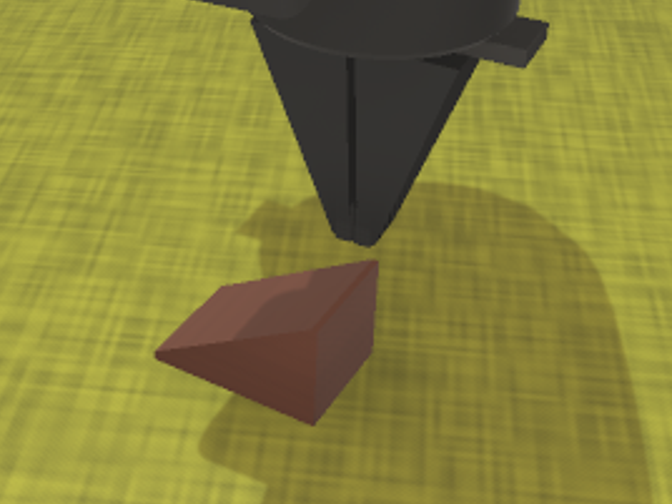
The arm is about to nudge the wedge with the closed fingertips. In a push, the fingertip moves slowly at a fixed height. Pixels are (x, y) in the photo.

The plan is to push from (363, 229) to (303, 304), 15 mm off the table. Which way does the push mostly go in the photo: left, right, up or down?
down

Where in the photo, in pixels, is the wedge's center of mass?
(286, 333)

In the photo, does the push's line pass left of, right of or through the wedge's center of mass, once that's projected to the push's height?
Through it

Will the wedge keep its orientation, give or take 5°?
Yes
